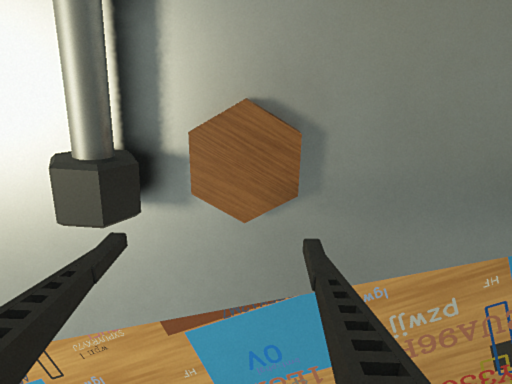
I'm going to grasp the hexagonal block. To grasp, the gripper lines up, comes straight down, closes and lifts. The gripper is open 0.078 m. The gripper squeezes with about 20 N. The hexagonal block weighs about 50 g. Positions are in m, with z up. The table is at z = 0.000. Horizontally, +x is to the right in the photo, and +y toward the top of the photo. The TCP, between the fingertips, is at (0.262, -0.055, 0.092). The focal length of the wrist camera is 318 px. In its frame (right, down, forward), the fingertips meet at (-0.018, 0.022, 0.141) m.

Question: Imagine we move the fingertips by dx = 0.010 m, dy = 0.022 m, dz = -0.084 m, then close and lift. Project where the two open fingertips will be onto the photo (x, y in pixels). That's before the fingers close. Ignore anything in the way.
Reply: (188, 152) and (303, 156)

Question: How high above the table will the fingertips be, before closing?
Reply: 0.008 m

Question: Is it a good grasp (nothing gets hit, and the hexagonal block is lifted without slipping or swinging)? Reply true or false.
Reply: true

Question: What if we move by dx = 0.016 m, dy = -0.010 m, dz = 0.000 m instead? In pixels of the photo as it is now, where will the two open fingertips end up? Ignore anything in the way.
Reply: (165, 259) and (337, 264)

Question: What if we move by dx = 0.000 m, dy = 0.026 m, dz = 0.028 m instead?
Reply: (84, 209) and (316, 216)

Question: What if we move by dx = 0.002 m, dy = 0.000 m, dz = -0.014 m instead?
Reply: (142, 226) and (302, 231)

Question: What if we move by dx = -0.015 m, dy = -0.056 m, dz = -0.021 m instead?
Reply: (129, 310) and (267, 315)

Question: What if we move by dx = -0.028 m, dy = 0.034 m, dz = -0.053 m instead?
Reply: (108, 142) and (245, 146)

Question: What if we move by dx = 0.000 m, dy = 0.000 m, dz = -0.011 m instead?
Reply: (136, 229) and (299, 234)

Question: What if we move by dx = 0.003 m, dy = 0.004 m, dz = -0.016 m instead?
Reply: (144, 217) and (304, 222)
